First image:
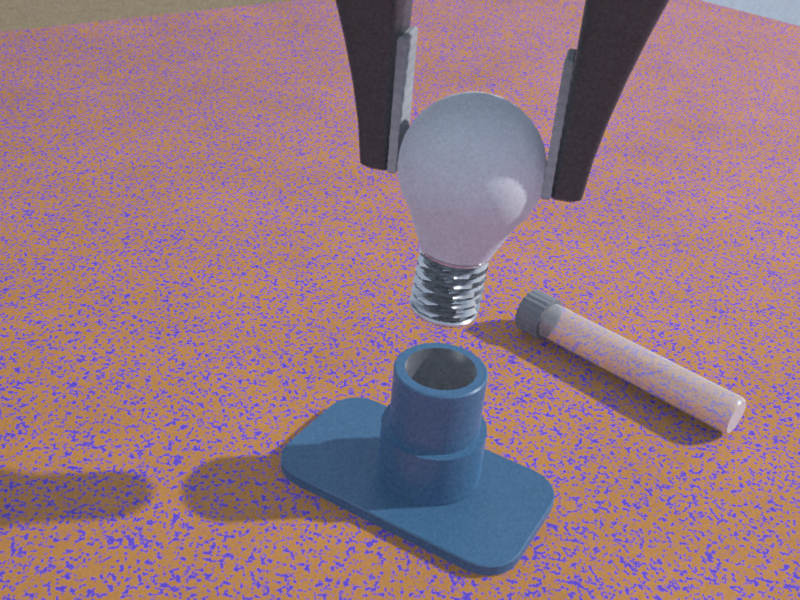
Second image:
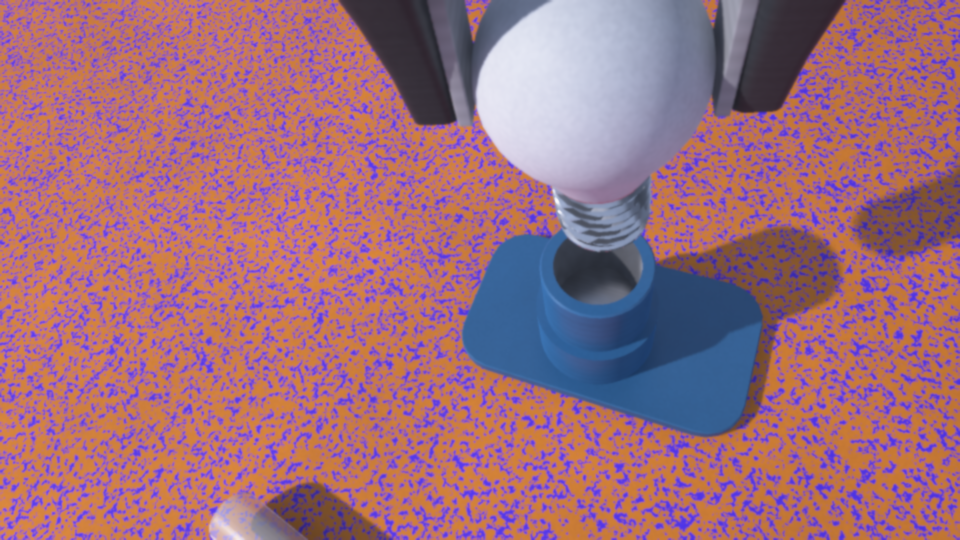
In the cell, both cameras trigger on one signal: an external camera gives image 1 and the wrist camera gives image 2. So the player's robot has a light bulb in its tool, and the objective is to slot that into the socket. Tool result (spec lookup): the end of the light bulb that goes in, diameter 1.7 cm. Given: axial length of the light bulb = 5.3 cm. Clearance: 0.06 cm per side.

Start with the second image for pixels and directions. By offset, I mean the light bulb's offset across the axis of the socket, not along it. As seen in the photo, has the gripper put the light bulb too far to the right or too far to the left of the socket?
It has put it too far to the right.

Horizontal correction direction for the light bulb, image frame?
left

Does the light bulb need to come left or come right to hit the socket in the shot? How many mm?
Left, 1.1 mm

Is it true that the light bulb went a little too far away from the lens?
Yes

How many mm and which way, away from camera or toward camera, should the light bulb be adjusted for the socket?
1.0 mm toward the camera.

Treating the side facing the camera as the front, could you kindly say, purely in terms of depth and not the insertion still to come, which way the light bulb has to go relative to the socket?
Toward the front

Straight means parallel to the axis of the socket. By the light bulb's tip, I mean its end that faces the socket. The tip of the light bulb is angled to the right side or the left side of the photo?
It is angled to the right side.

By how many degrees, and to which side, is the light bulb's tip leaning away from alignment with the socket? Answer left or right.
3.6 degrees, right

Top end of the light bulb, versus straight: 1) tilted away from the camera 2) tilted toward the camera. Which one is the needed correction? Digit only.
1

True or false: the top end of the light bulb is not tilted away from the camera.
True

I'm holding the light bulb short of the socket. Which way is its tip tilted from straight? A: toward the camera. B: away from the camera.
B
